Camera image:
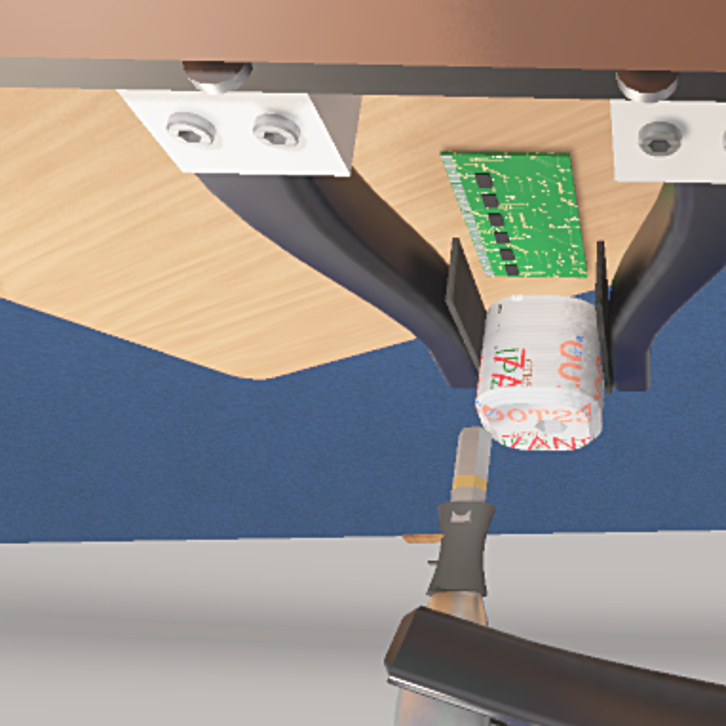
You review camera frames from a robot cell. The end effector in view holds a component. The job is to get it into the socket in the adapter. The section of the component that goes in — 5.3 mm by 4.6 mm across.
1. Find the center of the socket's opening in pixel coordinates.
(551, 426)

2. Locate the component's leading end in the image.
(475, 433)

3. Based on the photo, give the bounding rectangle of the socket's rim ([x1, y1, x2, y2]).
[534, 419, 567, 433]

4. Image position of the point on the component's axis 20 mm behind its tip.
(461, 558)

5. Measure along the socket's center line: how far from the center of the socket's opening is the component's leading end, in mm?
1.6 mm

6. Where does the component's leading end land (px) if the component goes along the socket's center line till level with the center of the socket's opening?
(476, 424)

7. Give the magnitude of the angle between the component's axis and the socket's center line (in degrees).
0

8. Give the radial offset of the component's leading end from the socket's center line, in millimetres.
11.5
